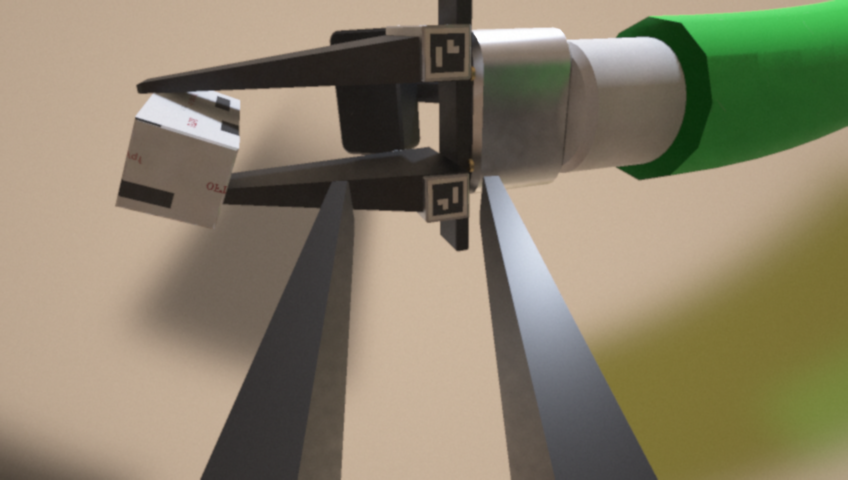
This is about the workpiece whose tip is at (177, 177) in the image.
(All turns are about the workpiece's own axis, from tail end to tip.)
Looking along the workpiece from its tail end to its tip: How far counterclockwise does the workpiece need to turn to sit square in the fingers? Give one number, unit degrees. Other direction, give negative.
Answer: -24
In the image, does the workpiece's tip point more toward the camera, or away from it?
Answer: Toward
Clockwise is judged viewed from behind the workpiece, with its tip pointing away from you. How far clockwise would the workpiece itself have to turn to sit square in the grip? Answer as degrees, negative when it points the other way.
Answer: 24
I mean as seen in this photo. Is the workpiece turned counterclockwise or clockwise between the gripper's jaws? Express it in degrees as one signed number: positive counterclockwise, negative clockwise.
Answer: -24
